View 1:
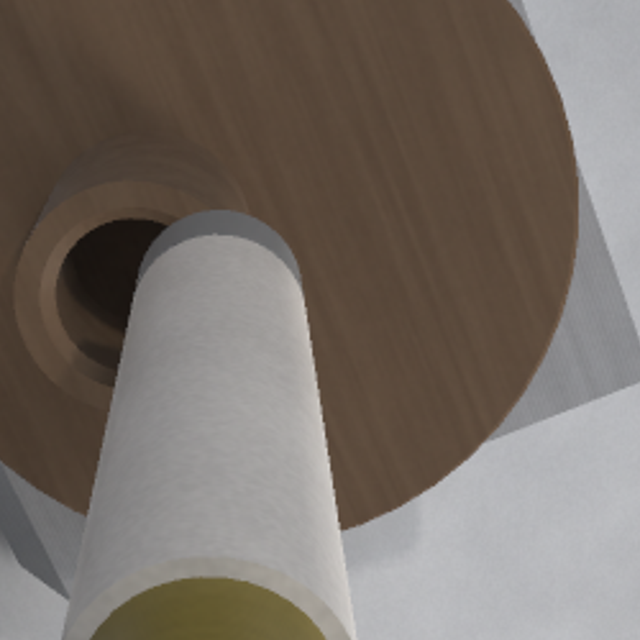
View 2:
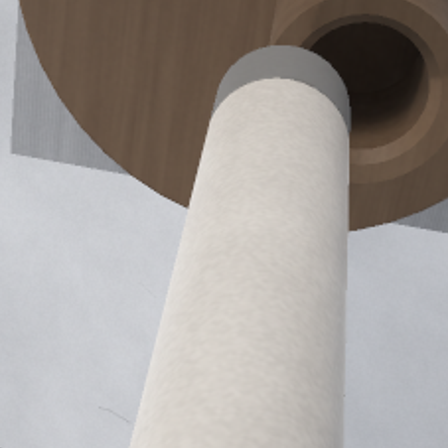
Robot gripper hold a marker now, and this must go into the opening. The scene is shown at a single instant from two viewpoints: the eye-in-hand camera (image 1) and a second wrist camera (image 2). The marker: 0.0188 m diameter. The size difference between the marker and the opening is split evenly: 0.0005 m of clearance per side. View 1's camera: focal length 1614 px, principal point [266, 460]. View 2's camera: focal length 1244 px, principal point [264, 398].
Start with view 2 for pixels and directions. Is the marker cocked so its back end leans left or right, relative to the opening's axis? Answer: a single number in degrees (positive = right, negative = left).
0

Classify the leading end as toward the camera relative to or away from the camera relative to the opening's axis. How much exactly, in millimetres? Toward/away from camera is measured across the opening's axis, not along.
toward, 1.4 mm

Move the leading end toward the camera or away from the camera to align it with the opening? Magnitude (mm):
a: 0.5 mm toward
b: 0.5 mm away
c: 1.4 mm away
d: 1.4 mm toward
c
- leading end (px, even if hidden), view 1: [219, 288]
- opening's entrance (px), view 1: [134, 300]
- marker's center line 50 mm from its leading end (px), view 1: [215, 441]
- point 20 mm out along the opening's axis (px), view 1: [124, 349]
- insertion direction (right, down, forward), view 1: [-0.02, -0.36, 0.93]
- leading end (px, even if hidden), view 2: [282, 108]
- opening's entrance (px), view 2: [362, 92]
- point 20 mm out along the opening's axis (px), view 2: [362, 148]
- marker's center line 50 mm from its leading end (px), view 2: [258, 290]
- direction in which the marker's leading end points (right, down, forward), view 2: [0.06, -0.58, 0.81]
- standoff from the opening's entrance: 11.3 mm
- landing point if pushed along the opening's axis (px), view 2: [286, 78]
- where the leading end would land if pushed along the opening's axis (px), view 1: [220, 264]
